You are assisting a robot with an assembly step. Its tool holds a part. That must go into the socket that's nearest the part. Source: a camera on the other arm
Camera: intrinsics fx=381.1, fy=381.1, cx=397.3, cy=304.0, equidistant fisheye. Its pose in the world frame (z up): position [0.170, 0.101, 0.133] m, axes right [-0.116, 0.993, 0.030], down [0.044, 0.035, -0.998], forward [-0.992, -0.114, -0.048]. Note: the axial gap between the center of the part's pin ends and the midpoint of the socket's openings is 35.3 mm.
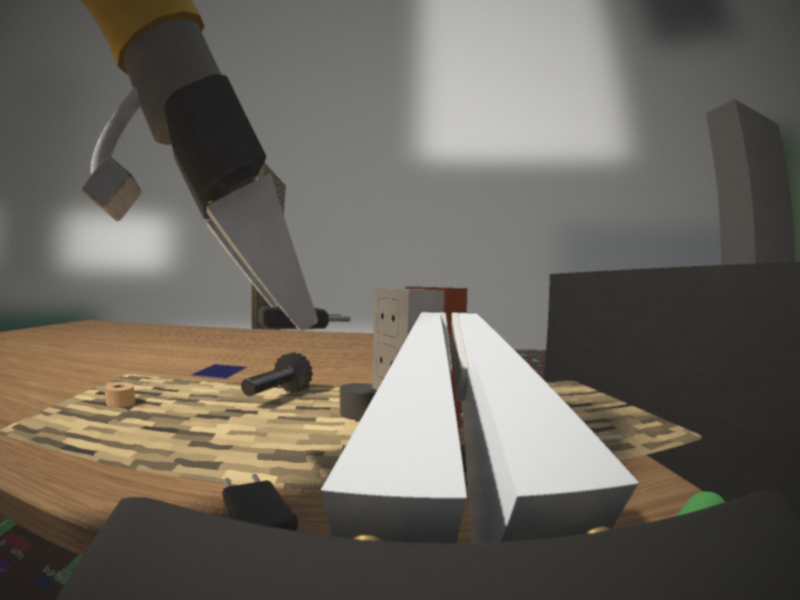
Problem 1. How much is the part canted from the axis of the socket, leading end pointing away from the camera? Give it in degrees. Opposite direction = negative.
0
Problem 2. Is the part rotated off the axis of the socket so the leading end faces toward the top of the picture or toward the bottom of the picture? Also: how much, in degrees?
0°
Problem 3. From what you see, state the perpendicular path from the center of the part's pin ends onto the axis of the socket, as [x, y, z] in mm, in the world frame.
[0.0, 0.0, 0.0]
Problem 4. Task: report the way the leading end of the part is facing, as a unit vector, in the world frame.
[-0.57, 0.82, -0.01]
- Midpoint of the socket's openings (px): (387, 317)
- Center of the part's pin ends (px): (345, 317)
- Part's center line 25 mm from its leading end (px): (313, 317)
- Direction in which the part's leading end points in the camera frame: [0.88, 0.01, 0.47]
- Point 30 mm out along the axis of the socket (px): (352, 317)
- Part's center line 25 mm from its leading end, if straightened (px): (313, 318)
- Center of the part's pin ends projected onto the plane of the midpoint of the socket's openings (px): (387, 317)
